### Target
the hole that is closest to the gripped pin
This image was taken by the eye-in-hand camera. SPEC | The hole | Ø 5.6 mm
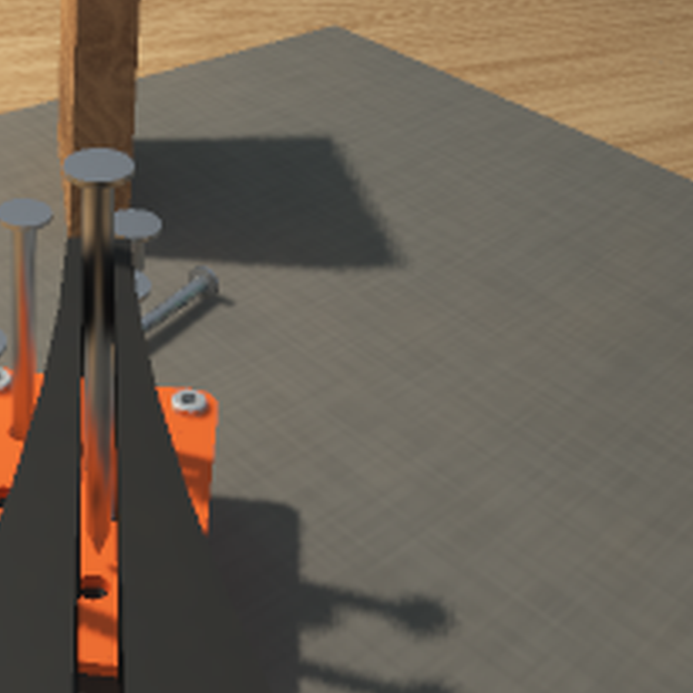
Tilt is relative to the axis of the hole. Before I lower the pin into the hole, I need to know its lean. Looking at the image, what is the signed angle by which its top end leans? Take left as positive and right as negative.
2°
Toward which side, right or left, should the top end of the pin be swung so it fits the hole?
right
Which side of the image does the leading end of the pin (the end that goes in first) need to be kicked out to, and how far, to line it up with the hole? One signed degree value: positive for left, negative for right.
2°
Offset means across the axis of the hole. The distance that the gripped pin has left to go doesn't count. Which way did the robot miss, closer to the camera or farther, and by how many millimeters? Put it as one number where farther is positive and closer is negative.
+6 mm
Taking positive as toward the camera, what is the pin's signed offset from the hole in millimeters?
-6 mm
